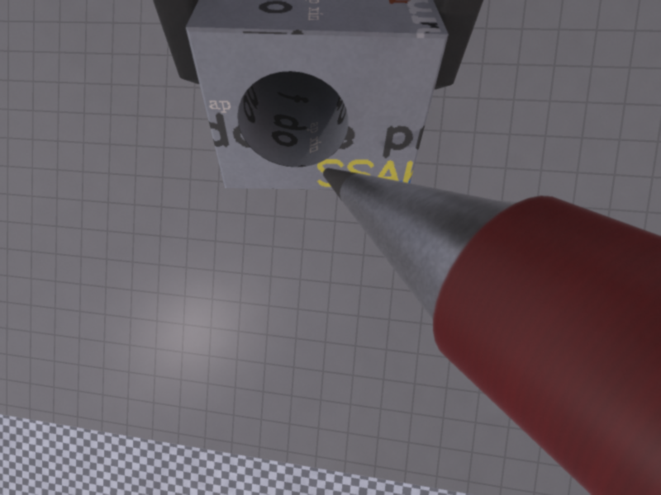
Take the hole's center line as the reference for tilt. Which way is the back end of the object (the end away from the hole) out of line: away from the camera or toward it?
Toward it
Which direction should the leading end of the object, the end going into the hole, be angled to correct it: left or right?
right
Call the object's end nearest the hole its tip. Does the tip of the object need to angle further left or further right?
Further right
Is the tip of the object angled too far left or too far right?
Too far left
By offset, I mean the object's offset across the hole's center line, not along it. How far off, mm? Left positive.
-6.2 mm
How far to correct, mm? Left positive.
6.2 mm
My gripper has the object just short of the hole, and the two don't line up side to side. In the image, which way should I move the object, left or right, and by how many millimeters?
Left, 6.2 mm
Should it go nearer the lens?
Yes
